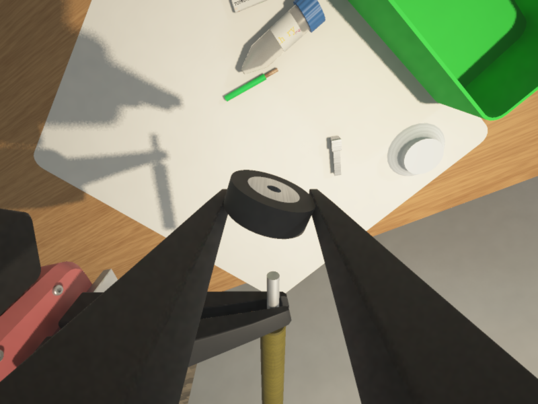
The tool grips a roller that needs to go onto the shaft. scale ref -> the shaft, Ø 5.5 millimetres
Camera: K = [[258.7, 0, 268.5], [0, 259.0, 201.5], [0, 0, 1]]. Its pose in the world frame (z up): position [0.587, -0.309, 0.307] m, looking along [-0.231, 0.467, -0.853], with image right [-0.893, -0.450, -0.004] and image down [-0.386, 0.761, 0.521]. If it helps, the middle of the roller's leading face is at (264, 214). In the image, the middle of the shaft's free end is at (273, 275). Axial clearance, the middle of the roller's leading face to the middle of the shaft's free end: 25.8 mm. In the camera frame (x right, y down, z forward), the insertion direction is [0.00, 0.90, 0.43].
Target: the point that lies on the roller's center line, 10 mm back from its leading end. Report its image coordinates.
(272, 192)
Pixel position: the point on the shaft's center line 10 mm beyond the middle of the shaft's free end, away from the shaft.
(273, 256)
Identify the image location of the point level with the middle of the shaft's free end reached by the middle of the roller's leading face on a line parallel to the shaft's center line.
(265, 266)
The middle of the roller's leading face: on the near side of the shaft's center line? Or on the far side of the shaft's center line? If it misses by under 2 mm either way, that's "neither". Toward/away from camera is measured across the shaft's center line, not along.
far side
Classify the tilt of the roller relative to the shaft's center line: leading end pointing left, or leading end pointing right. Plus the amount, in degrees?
19° left
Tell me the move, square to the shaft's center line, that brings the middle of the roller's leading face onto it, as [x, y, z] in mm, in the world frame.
[-2.8, -2.1, 6.0]
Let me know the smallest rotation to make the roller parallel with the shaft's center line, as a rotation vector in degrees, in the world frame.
[0, -2, 19]
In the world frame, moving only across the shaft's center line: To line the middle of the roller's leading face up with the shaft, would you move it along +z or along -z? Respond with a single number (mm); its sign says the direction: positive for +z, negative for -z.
6
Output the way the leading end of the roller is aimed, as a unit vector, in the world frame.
[-0.14, 0.98, 0.12]
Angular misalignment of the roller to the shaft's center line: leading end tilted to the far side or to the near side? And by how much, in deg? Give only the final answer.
1° to the near side
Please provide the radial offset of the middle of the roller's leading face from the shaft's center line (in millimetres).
7
